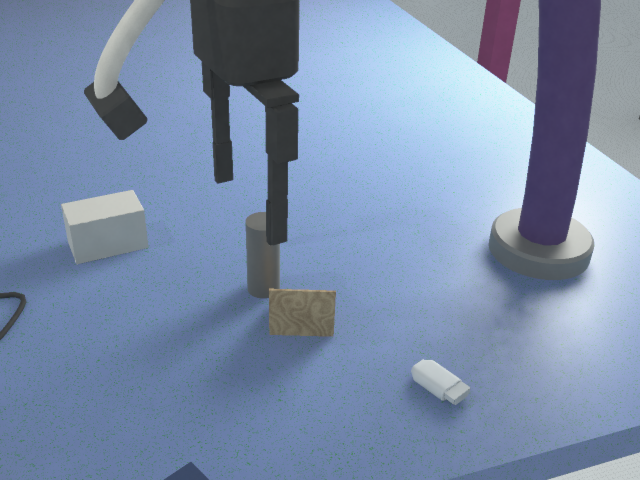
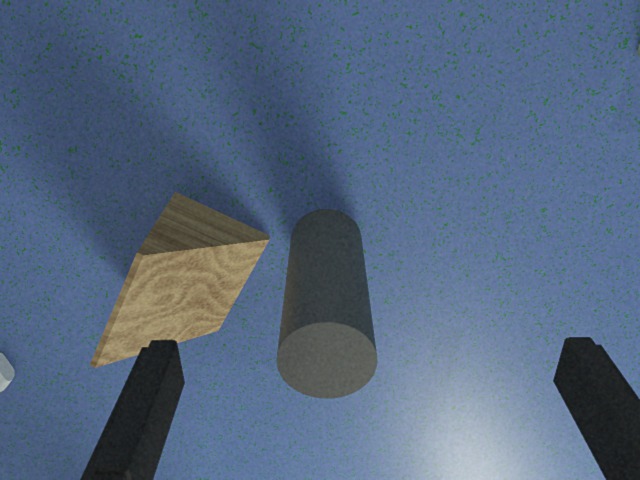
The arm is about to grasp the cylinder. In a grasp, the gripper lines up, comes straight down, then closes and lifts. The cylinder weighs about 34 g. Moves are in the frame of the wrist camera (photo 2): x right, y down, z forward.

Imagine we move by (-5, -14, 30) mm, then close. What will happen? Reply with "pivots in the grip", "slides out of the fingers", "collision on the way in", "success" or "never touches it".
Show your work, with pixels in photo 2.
Open fingertips: (190, 292) and (494, 290)
Their height above the table: 40 mm
Way in: clear.
The fingers overlap it by 26 mm from their tips.
Width at the pads: 27 mm
Once gripped, the pads press on it head-on.
Weight: about 34 g
Center of mass: (326, 290), 5 mm horizontally from the middle of where it's gripped
The pads can hold that.
Answer: success
